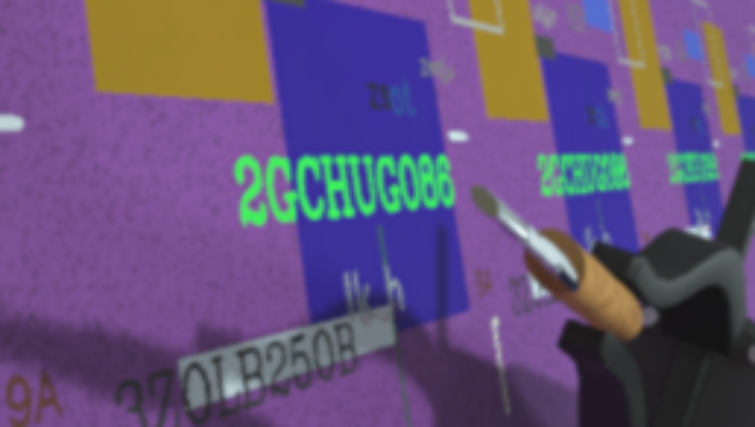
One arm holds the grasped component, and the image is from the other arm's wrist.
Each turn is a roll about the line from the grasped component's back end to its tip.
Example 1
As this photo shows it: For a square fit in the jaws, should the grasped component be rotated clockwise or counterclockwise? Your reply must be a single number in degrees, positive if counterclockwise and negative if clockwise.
+29
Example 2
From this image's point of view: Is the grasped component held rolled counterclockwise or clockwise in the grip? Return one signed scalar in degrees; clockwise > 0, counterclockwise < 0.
+29
